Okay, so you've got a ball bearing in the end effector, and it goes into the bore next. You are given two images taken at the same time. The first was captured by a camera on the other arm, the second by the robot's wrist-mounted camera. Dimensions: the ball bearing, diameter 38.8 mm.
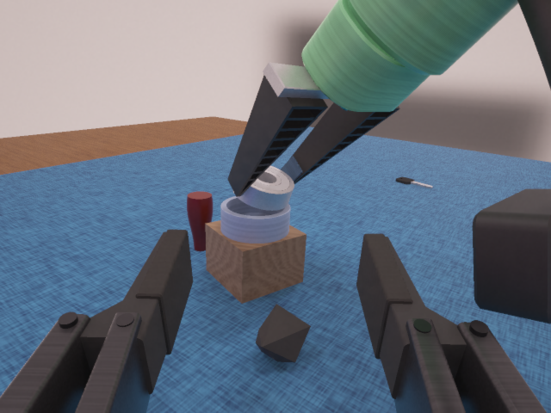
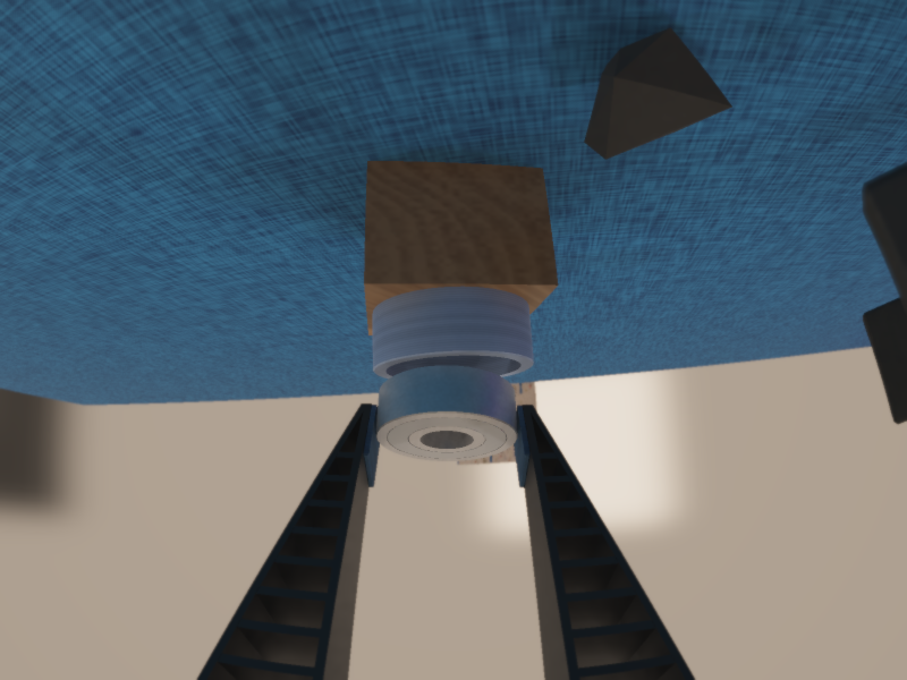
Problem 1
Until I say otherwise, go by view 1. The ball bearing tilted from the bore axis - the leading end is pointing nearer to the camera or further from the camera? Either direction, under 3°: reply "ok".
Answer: Further
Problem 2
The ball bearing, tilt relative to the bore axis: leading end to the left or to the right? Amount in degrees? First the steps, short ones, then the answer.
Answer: Leading end at [260, 193]
10 mm back along its center line: [264, 180]
If it were straight, that would be at [261, 179]
The difference has a component of 3.5 px to the right
At about 1.53 px/mm, that's 3.5 / 1.53 = 2.3 mm
Its rear end leans asin(2.3 / 10) = 13° that way, so its leading end points to the left
Answer: Left, 13°
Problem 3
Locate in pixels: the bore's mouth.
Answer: [255, 205]
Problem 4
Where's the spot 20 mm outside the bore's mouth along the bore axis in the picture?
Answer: [256, 176]
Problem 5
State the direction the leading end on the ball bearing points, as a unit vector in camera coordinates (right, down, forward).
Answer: [-0.28, 0.82, 0.49]
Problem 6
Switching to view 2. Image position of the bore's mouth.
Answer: [453, 370]
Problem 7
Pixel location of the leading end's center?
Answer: [447, 397]
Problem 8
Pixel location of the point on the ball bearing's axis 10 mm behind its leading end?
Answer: [446, 430]
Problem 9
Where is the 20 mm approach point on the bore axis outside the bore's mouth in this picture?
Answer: [456, 438]
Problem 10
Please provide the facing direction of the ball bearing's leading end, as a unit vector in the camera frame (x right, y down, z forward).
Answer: [0.00, -0.85, 0.52]
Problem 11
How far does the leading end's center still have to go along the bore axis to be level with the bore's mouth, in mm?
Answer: 8.4 mm
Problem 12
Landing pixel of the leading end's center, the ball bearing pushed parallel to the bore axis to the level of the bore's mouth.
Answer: [445, 368]
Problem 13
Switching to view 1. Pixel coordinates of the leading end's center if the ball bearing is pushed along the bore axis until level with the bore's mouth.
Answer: [260, 205]
